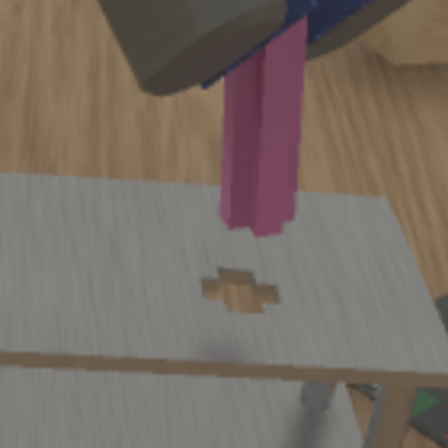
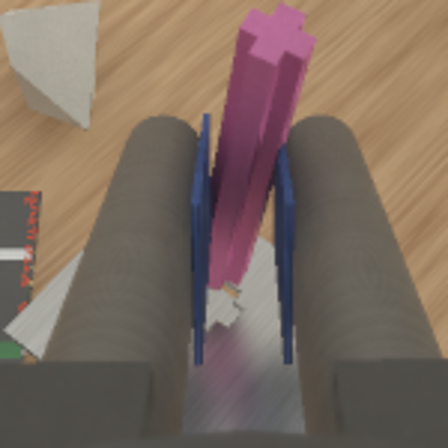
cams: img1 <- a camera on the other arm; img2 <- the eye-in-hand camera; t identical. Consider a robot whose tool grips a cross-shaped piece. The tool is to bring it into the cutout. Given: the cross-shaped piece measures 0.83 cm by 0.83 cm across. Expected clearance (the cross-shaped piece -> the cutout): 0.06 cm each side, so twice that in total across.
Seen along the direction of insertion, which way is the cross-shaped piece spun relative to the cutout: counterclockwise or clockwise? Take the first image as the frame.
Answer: It's spun counterclockwise.
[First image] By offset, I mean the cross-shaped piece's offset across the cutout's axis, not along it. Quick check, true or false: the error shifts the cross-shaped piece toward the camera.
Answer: True
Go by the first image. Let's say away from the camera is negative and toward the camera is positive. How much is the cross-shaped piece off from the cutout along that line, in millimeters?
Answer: +1.4 mm
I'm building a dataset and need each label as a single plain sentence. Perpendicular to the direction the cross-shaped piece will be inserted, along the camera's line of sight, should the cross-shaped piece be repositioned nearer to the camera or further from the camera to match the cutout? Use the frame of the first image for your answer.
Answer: It should be repositioned further from the camera.
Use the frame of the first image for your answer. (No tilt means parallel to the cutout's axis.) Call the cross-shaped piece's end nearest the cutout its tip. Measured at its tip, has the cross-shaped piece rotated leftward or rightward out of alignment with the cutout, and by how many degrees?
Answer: Rightward, 6°
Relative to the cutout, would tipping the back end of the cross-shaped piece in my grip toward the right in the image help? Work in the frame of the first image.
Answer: Yes
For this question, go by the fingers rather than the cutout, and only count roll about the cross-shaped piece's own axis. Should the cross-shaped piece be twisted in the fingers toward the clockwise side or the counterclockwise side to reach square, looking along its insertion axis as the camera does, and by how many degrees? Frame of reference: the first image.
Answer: the counterclockwise side, 27 degrees
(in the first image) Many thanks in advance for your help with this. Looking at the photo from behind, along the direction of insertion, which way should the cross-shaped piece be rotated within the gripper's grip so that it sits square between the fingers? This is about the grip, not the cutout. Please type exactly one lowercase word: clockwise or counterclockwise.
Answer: counterclockwise
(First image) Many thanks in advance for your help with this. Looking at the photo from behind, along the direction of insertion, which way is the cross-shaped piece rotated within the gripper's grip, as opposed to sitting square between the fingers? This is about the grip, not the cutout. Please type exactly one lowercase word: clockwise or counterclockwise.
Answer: clockwise
